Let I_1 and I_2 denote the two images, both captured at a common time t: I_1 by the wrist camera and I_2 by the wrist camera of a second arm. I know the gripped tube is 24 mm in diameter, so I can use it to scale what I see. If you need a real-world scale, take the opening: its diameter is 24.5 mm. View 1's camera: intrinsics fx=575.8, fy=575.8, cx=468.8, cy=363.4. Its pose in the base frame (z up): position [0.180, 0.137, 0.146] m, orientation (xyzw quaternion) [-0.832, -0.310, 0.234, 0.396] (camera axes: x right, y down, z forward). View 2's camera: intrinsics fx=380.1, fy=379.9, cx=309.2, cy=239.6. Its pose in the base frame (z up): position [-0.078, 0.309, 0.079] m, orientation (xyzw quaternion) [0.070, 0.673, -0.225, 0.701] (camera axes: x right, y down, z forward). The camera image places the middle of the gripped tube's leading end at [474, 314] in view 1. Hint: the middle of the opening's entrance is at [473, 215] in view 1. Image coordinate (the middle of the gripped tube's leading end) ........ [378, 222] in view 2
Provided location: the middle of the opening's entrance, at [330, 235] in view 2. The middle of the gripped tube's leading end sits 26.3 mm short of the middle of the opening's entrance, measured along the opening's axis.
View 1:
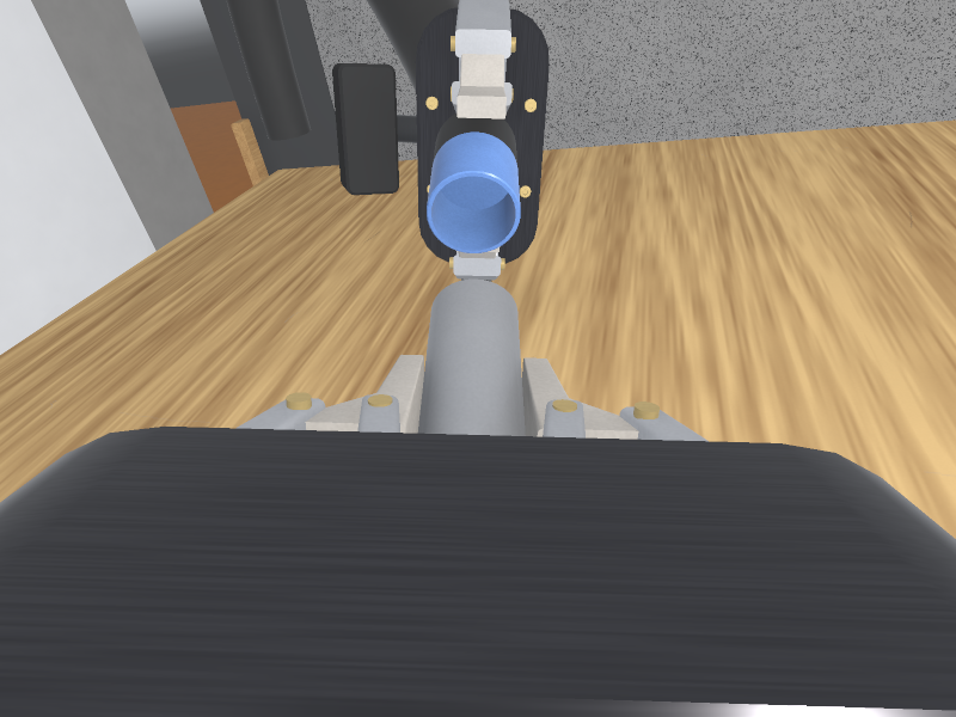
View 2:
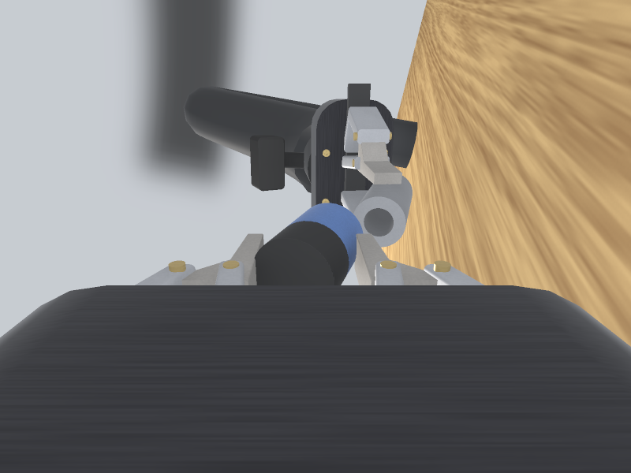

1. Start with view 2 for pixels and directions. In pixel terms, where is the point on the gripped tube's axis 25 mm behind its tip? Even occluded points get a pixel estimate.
[385, 207]
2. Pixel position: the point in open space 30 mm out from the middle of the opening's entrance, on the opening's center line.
[348, 214]
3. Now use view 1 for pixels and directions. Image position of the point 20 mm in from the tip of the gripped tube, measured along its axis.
[473, 364]
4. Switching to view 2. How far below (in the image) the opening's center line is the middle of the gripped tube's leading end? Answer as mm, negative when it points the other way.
1.0
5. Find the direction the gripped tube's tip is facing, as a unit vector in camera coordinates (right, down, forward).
[-0.29, 0.34, -0.89]
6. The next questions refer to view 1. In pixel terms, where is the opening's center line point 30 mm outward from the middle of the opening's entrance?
[471, 279]
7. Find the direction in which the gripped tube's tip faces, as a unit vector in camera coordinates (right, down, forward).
[0.02, -0.70, 0.72]
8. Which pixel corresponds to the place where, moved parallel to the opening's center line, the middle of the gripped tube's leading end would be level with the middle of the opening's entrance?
[475, 258]
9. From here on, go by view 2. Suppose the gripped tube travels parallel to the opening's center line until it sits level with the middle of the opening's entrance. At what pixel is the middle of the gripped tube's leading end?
[367, 242]
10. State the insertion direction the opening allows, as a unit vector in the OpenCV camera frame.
[-0.33, 0.34, -0.88]
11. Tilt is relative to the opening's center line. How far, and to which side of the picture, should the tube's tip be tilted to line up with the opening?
2° to the left
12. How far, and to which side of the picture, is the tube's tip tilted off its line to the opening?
2° to the right
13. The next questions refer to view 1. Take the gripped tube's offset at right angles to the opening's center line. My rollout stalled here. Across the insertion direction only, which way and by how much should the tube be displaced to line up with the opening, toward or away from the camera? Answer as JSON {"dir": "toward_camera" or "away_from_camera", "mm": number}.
{"dir": "toward_camera", "mm": 15.0}
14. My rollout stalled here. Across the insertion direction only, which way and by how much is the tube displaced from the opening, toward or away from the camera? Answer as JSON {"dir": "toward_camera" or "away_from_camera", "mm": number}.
{"dir": "away_from_camera", "mm": 15.0}
